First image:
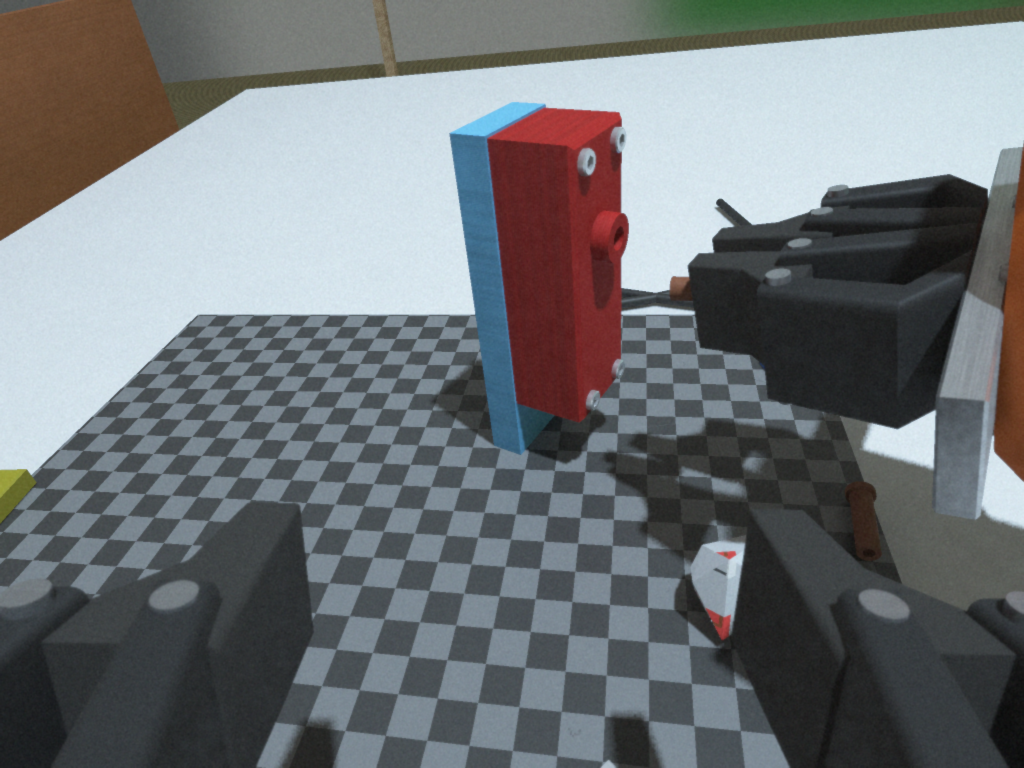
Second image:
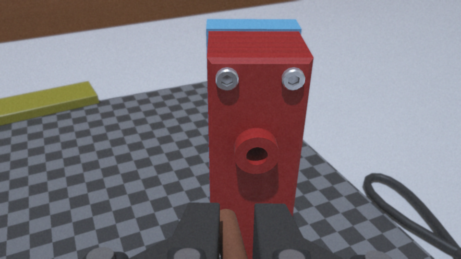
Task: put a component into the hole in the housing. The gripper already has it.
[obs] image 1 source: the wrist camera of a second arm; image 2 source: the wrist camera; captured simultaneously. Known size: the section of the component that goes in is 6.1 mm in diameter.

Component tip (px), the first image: (672, 288)
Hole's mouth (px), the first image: (618, 238)
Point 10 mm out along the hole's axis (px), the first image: (654, 244)
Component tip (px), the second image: (224, 218)
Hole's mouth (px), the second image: (257, 156)
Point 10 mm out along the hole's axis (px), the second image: (260, 177)
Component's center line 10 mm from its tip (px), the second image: (230, 244)
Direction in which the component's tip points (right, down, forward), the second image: [-0.16, -0.42, 0.89]
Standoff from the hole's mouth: 19.1 mm
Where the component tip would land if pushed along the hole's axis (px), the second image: (223, 173)
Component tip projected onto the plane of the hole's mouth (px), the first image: (603, 275)
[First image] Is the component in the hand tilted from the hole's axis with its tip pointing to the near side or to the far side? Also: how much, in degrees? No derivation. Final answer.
Near side, 3°
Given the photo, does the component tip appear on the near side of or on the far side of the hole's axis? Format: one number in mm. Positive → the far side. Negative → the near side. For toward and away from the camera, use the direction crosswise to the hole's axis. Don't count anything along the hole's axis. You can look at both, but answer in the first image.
-5.7
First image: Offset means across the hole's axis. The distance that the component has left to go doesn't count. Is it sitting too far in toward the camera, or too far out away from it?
Too far in toward the camera
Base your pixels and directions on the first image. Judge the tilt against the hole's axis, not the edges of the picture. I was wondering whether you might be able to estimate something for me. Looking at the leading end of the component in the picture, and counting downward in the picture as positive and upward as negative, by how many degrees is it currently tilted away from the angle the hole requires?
+10°
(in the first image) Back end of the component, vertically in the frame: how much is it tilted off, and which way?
10°, up
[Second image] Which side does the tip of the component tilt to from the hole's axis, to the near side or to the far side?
Far side
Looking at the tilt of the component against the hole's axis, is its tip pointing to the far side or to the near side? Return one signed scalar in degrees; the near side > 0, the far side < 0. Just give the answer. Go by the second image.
-6
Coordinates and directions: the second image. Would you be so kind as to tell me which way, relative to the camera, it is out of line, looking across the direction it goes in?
Away from the camera
